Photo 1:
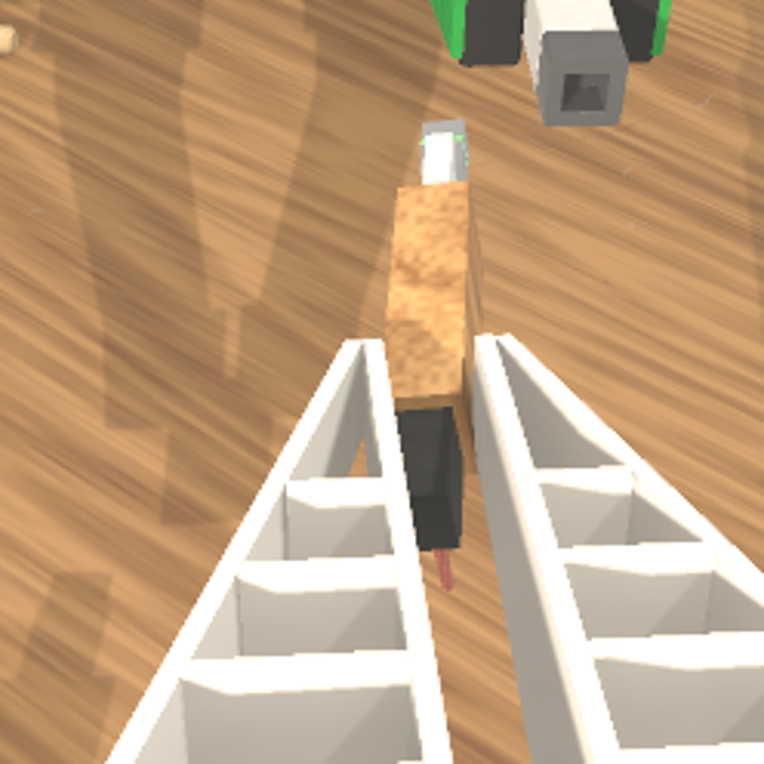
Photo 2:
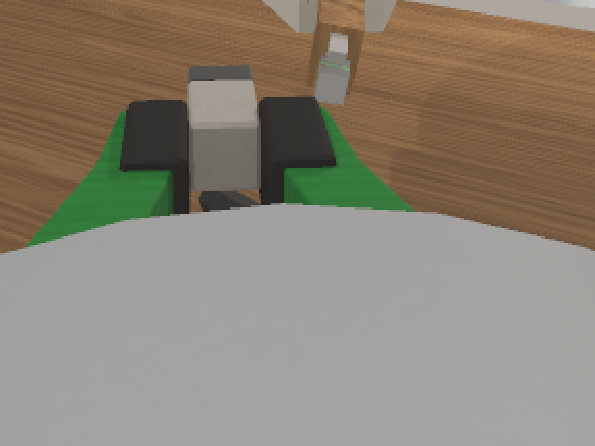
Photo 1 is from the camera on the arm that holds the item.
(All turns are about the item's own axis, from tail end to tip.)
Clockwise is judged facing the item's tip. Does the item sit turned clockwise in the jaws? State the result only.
yes
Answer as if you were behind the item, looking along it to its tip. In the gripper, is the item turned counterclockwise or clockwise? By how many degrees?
counterclockwise, 12°
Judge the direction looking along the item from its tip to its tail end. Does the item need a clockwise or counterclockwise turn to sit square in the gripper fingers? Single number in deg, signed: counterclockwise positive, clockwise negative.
12
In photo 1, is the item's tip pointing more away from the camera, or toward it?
away
